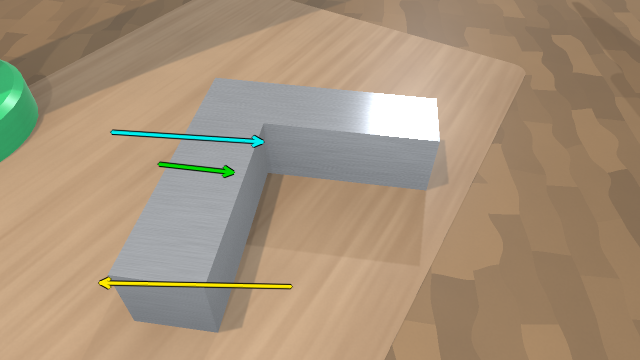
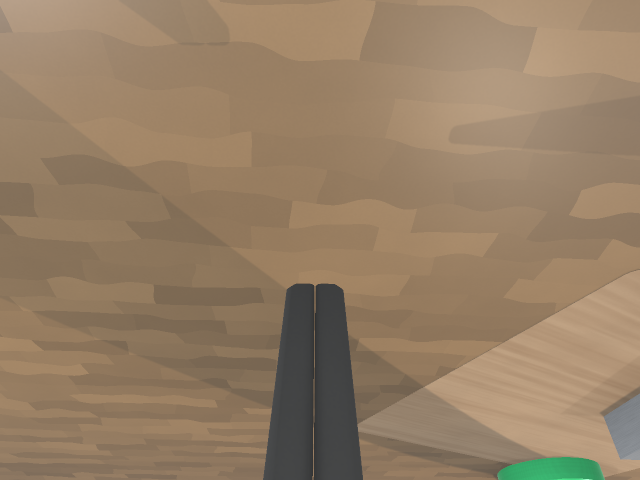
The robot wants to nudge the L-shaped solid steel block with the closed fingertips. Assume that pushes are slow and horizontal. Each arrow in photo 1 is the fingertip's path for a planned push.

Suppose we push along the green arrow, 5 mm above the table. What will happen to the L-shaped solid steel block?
It slides along with almost no turn.
